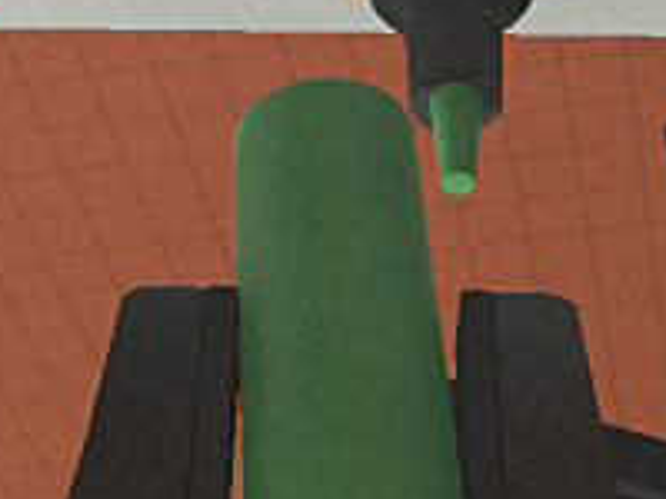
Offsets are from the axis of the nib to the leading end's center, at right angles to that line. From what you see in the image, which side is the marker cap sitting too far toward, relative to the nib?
The left
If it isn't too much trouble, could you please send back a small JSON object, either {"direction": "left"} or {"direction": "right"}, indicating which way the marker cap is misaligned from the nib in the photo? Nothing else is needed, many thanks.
{"direction": "left"}
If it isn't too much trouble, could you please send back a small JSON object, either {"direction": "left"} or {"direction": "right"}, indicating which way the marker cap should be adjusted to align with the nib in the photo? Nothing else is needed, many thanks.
{"direction": "right"}
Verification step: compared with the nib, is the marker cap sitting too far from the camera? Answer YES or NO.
NO
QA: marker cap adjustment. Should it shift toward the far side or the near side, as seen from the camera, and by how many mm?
Far side, 6.7 mm
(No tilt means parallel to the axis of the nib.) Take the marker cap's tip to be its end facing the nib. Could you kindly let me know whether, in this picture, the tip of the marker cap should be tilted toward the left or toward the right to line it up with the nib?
The tip should be tilted toward the right.
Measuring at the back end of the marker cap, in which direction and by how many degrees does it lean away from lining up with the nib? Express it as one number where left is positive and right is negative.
-5°
